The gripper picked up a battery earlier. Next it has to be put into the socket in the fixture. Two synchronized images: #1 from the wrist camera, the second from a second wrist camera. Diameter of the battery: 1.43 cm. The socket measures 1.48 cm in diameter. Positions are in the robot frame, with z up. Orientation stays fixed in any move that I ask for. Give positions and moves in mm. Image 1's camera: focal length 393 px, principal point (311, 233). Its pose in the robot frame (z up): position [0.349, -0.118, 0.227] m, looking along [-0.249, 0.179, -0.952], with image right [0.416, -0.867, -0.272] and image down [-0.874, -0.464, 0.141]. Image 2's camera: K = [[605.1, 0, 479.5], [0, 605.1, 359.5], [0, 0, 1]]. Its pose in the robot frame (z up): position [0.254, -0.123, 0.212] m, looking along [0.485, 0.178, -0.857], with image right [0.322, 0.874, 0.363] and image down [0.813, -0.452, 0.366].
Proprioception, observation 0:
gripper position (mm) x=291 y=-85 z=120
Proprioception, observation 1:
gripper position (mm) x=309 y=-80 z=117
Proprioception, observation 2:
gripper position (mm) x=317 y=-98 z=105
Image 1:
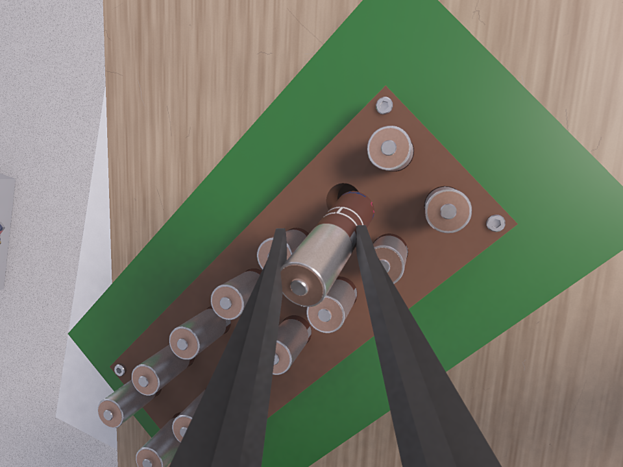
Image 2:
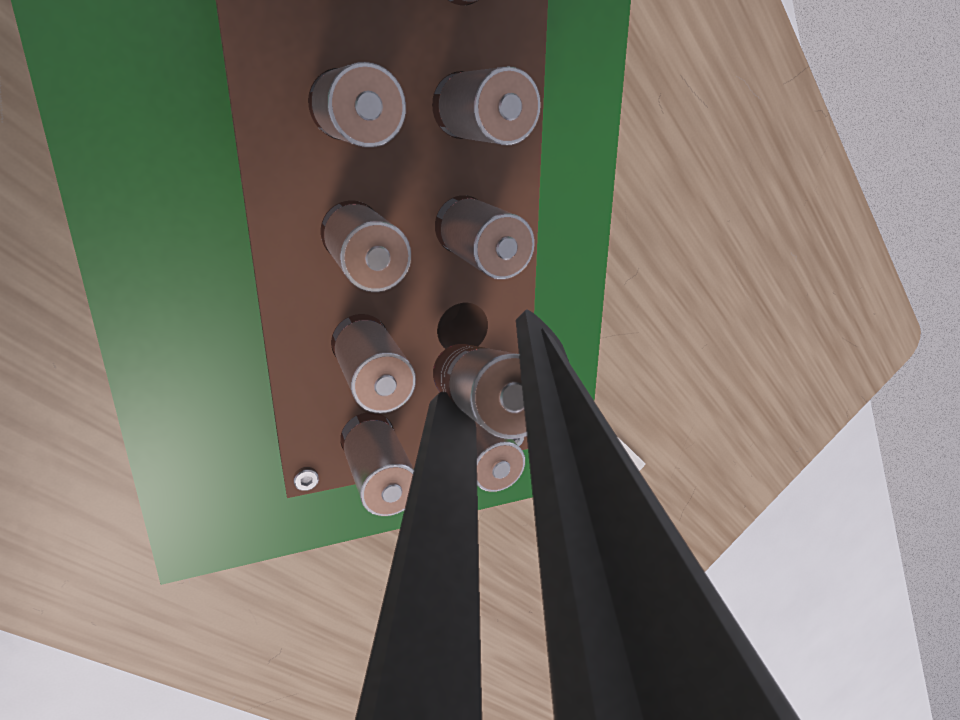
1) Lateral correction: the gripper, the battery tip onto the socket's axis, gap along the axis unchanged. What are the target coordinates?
x=315 y=-90 z=105
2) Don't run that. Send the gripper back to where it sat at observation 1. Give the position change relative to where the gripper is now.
x=-8 y=18 z=12
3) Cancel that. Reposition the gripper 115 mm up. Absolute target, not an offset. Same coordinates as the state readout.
x=317 y=-98 z=220
